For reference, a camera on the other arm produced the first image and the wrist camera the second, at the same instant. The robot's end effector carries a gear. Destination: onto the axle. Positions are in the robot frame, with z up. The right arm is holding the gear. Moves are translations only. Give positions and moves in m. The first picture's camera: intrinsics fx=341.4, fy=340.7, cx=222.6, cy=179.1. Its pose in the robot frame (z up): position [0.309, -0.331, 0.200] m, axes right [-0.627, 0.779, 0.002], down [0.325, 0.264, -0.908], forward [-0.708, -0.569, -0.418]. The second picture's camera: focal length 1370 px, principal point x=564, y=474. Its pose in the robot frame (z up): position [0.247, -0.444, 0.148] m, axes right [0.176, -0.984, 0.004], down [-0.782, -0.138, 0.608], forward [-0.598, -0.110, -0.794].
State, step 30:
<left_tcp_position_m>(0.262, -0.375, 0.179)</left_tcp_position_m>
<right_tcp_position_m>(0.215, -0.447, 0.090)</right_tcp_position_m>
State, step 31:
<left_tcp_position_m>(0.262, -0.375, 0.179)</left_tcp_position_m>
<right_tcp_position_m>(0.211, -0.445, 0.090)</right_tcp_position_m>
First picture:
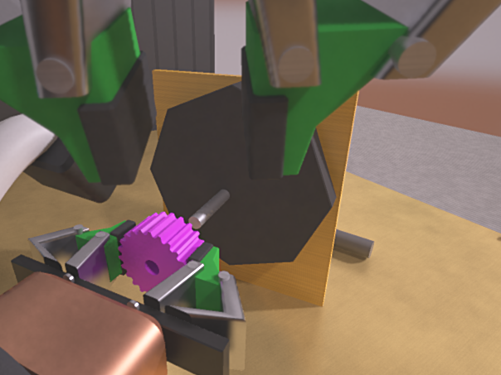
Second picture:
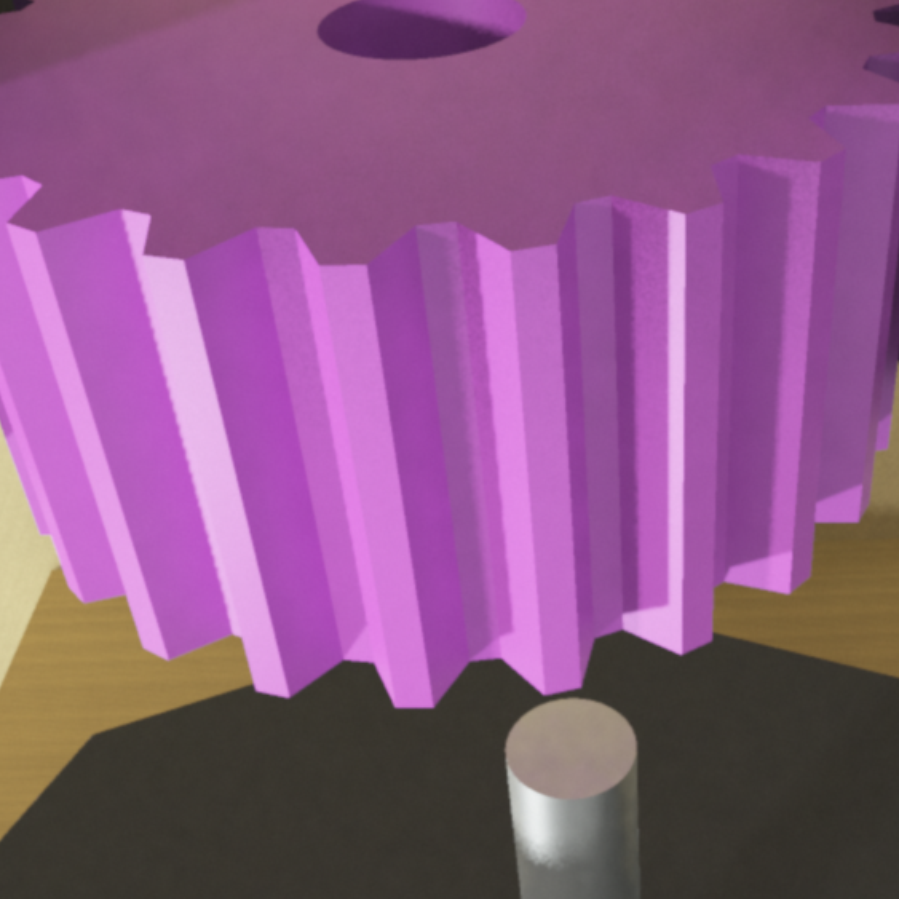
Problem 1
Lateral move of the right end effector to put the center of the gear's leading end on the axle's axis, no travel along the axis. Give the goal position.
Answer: (0.212, -0.449, 0.088)

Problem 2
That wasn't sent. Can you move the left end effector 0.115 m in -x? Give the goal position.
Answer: (0.147, -0.375, 0.179)

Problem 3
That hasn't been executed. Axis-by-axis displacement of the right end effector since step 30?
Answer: (-0.004, 0.002, 0.000)
